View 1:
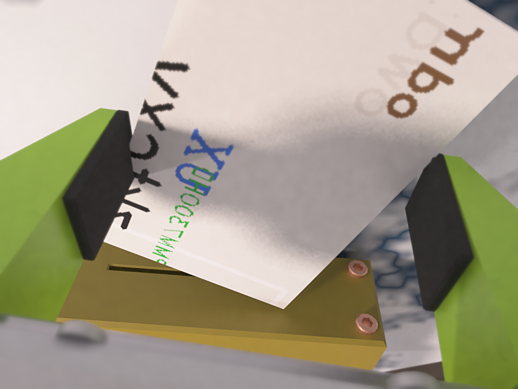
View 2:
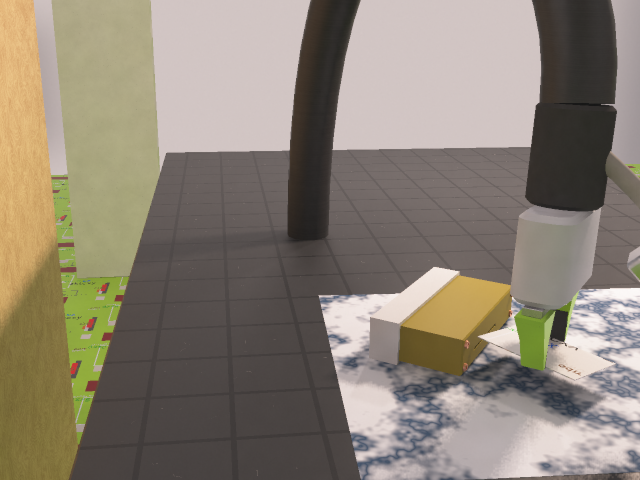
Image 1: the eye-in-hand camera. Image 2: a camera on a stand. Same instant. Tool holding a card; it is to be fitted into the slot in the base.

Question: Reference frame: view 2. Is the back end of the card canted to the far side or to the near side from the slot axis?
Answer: near side

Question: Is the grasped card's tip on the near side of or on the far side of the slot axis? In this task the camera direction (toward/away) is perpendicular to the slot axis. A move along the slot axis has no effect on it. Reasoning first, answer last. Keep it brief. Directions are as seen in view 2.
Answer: View 2: tip at (498, 330), slot at (485, 336)
View 1: tip at (195, 275), slot at (199, 273)
Let g be the gap along the axis, d the offset away from view 2's camera, and s the offset downward in view 2
s ≈ -7.1 mm
In view 2 it looks 9.5 mm out along the axis: 0.97 g + 0.25 d = 9.5
In view 1 it looks -1.2 mm across the axis (right is positive): -0.83 d + 0.55 s = -1.2
Solving: g = 10.6 mm, d = -3.3 mm
So: near side

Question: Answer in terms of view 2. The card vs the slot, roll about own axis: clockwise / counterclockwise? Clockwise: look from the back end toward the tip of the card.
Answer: clockwise

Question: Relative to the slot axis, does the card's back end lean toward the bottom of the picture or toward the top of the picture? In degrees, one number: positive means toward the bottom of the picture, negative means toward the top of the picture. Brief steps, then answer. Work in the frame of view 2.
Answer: Tip at (498, 330)
50 mm back along its center line: (552, 353)
If it were straight, that would be at (562, 344)
The difference has a component of 10.8 px toward the bottom of the picture
At about 1.33 px/mm, that's 10.8 / 1.33 = 8.1 mm
Its back end leans asin(8.1 / 50) = 9° that way, so its tip points toward the top of the picture
So: 9

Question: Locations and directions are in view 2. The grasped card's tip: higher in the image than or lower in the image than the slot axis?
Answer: higher

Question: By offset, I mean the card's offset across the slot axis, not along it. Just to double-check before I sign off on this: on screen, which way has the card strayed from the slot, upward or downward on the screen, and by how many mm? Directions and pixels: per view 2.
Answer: Upward, 7.1 mm
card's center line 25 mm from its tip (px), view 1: (231, 219)
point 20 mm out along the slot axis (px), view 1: (198, 230)
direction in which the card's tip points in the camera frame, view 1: [-0.43, 0.64, 0.64]
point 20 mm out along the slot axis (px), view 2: (509, 342)
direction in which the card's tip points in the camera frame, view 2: [-0.63, -0.26, 0.73]
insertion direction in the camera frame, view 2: [-0.87, -0.16, 0.47]
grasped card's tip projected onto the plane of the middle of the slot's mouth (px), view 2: (485, 327)
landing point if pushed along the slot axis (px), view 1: (196, 296)
